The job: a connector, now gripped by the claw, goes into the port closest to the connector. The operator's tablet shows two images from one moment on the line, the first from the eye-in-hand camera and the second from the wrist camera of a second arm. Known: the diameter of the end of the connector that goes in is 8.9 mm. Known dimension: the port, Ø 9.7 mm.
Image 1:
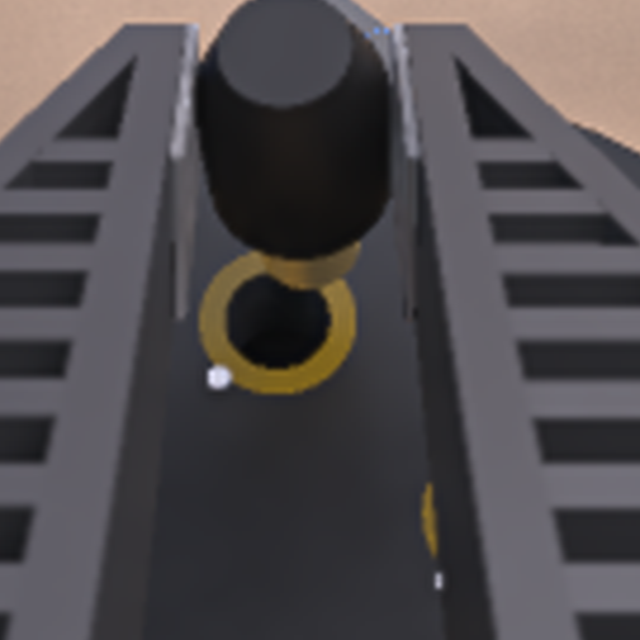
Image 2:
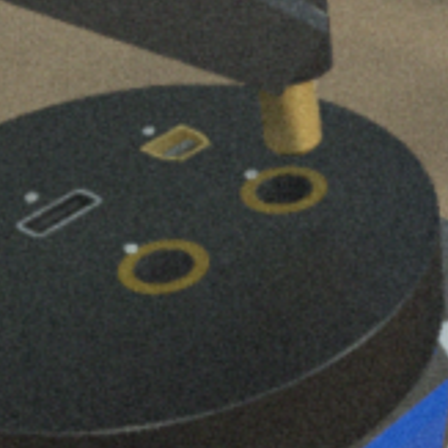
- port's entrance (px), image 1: [277, 319]
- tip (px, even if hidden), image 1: [309, 247]
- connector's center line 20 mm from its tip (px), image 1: [296, 141]
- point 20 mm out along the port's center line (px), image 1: [274, 224]
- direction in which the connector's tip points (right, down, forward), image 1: [0.05, 0.51, 0.86]
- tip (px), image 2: [294, 146]
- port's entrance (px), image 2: [283, 189]
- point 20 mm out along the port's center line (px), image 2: [271, 82]
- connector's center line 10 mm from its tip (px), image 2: [287, 90]
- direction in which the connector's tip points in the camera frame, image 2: [0.12, 0.87, 0.47]
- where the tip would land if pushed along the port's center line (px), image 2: [299, 197]
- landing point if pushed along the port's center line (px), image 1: [310, 292]
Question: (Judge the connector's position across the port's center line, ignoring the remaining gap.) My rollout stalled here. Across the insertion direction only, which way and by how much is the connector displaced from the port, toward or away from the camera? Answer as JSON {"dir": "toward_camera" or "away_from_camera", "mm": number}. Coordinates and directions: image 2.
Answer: {"dir": "toward_camera", "mm": 3.1}
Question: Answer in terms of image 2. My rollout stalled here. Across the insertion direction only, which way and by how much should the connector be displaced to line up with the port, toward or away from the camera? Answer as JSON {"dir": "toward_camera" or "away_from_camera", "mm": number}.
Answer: {"dir": "away_from_camera", "mm": 3.1}
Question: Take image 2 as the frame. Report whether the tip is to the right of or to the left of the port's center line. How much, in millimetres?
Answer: 2.4 mm right
